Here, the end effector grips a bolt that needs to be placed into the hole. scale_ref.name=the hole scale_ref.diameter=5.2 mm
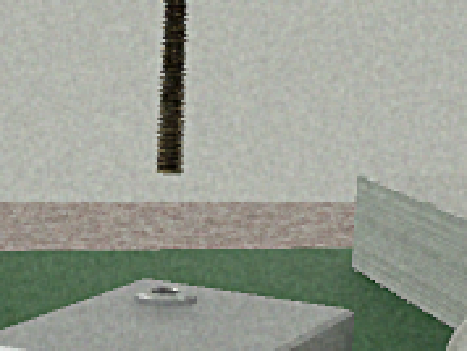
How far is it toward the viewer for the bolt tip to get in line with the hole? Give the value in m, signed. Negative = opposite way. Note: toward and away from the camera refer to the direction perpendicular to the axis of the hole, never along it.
0.000
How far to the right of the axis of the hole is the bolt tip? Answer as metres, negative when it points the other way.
0.000
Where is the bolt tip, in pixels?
(169, 172)
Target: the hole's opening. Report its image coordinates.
(164, 290)
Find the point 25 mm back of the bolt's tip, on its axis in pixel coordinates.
(174, 25)
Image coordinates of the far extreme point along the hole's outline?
(164, 287)
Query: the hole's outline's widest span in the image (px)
29 px
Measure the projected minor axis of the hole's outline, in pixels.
7 px
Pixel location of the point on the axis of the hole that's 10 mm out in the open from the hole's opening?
(166, 235)
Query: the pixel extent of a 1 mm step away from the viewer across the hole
1.3
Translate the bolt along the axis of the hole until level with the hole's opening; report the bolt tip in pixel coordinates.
(164, 290)
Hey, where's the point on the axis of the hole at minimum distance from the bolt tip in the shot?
(169, 172)
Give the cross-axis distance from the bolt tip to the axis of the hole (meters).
0.000 m
